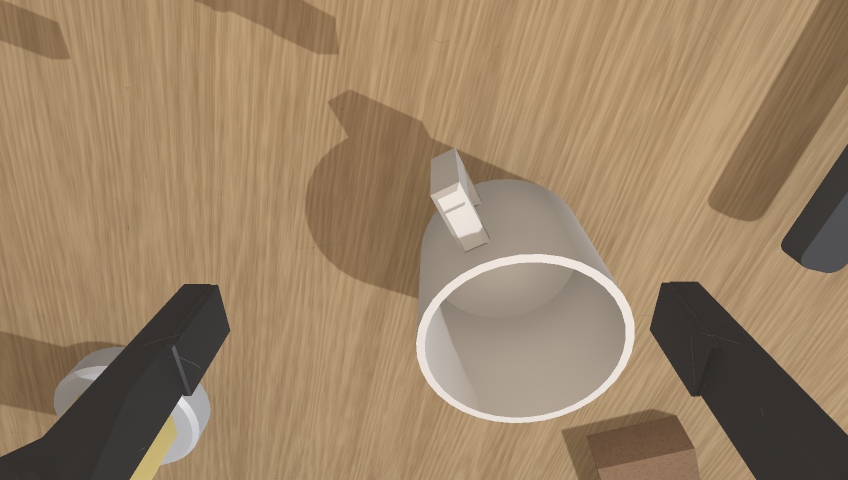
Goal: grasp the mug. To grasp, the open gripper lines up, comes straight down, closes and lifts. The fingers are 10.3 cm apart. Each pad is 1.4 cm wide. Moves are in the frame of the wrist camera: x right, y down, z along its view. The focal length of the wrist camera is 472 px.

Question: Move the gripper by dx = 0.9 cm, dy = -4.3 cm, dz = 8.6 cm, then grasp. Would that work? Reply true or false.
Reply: true
